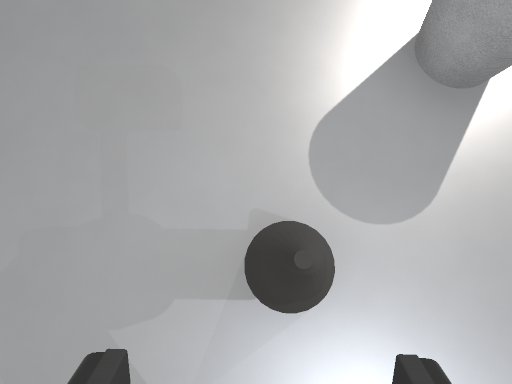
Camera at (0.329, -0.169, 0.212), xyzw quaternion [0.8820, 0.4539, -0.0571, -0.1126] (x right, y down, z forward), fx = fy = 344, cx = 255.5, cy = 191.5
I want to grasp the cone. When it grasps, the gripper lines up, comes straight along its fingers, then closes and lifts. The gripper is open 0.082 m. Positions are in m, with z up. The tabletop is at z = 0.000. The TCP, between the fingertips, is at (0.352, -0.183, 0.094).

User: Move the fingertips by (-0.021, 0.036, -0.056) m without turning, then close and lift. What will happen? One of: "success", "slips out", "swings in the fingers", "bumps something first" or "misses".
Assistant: success

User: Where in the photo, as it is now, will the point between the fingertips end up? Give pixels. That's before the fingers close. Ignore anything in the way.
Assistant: (294, 256)
